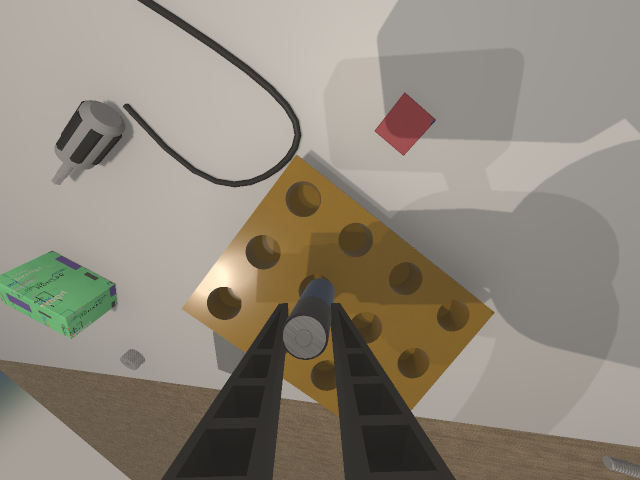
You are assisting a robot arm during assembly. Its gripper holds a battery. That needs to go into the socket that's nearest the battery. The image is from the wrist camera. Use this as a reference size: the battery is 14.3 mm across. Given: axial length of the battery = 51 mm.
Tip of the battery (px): (320, 292)
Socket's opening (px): (315, 291)
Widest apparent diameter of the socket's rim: 34 px
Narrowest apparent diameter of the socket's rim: 33 px
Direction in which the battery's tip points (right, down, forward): [0.10, -0.07, 0.99]
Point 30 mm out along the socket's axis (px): (317, 315)
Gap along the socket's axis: 1.1 mm
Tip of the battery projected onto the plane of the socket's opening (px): (320, 291)
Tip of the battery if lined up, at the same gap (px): (315, 291)
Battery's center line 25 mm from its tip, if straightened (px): (322, 312)
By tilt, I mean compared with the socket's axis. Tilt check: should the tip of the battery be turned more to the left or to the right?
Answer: left
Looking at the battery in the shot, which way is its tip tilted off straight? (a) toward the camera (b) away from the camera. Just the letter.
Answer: b
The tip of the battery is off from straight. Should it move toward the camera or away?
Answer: toward
